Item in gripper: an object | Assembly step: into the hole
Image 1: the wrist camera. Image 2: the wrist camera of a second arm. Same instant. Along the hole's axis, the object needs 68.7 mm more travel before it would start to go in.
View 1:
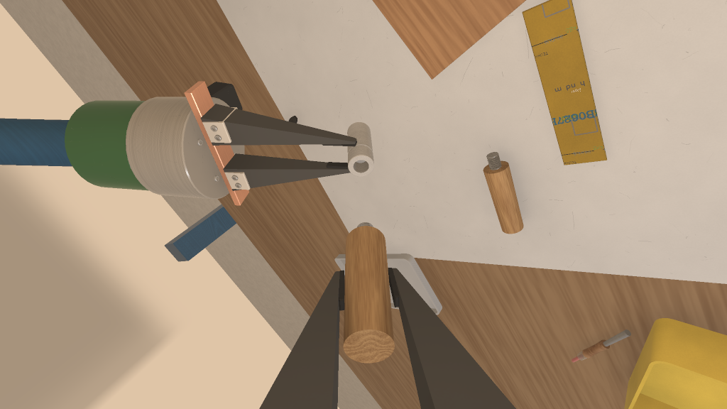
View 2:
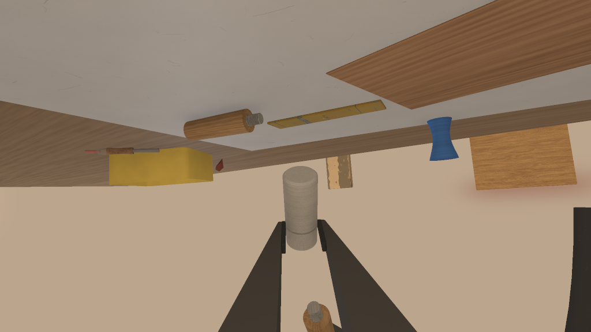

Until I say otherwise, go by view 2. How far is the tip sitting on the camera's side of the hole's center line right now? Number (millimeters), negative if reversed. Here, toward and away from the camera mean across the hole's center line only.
-0.8
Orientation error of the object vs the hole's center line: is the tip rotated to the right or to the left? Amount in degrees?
Left, 11.4°
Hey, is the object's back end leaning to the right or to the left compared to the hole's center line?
Right
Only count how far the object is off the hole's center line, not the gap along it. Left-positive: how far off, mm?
-7.3 mm
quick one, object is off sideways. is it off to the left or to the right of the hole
to the right
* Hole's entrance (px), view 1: (361, 166)
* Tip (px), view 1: (365, 229)
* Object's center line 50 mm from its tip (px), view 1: (367, 295)
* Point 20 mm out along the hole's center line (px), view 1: (362, 184)
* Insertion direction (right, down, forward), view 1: [-0.04, -0.67, 0.74]
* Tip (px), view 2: (313, 306)
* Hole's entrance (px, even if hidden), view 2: (301, 239)
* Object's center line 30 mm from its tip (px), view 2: (320, 329)
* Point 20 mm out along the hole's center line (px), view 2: (302, 262)
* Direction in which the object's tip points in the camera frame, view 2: [-0.23, -0.84, -0.50]
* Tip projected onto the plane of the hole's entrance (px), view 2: (313, 238)
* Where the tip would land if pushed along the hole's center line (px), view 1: (360, 157)
